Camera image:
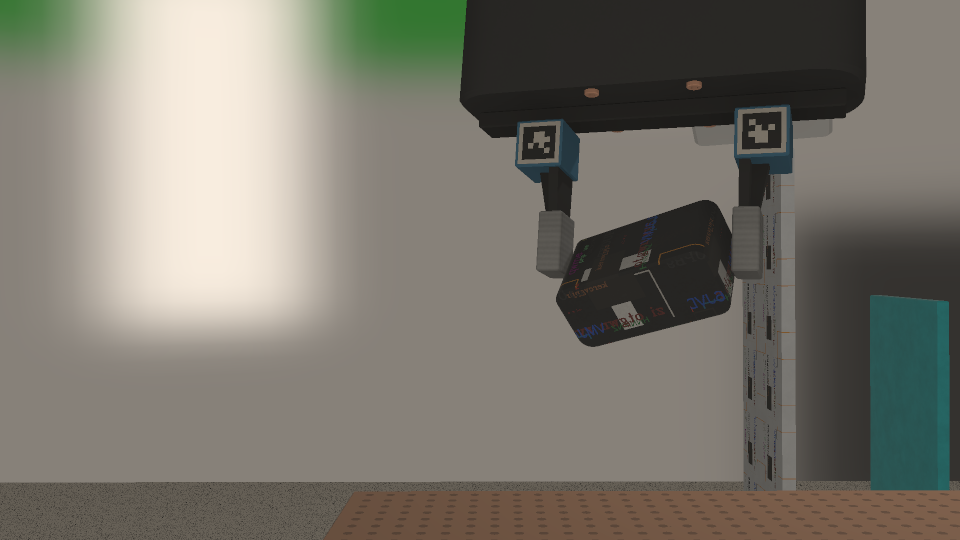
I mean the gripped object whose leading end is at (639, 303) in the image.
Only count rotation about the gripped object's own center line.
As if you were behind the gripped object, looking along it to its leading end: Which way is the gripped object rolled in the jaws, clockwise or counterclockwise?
clockwise
